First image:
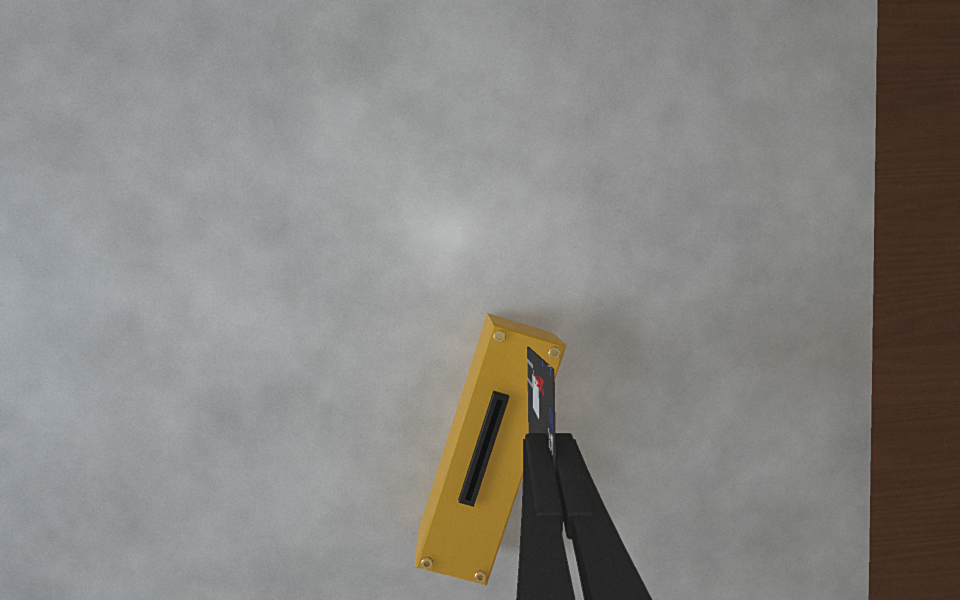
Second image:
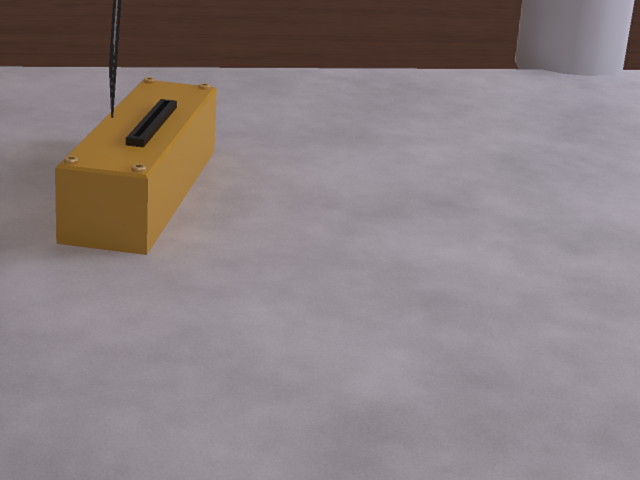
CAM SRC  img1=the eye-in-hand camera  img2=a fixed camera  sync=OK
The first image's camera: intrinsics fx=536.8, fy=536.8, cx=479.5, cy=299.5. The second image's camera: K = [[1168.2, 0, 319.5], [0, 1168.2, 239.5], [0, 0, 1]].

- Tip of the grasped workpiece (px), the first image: [528, 403]
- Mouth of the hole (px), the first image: [483, 450]
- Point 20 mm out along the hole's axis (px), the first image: [486, 466]
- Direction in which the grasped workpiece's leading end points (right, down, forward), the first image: [0.00, 0.00, 1.00]
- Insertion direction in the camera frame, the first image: [-0.06, -0.11, 0.99]
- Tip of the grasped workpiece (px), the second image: [110, 91]
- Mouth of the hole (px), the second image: [152, 117]
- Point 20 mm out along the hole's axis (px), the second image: [153, 76]
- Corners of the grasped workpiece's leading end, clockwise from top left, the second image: [108, 68], [110, 68], [113, 116], [111, 116]
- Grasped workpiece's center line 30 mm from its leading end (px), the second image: [115, 26]
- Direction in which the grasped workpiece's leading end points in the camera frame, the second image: [-0.15, 0.86, 0.49]
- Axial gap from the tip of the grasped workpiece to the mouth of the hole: 22 mm
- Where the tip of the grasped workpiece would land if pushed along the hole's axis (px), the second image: [110, 139]
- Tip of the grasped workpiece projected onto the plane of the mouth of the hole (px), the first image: [522, 390]

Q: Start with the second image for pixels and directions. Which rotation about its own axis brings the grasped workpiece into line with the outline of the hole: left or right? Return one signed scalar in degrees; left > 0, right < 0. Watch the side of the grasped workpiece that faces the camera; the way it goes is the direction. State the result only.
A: 18

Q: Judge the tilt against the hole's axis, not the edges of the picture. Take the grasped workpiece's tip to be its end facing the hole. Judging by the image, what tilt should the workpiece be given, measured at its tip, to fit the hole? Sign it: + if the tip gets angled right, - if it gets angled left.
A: 3°

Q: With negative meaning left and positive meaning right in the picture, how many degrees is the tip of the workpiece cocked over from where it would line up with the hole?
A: -3°

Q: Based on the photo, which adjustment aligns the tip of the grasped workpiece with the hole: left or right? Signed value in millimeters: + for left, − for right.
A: -19

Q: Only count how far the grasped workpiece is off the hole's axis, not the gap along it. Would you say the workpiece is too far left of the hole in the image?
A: Yes

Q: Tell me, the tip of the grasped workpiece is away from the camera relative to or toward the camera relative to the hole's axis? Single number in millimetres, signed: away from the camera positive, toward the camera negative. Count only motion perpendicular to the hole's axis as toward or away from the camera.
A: -32

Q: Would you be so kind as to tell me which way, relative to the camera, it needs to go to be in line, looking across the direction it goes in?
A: Away from the camera

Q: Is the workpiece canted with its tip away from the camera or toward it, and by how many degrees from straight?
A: Tip away from the camera, 7°

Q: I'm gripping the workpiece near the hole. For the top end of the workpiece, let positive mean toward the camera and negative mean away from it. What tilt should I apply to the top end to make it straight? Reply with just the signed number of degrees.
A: -7

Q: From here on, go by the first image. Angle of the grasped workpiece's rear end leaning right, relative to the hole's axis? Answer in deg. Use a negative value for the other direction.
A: -1

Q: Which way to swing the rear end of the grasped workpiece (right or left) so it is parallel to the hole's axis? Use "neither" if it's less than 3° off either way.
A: neither
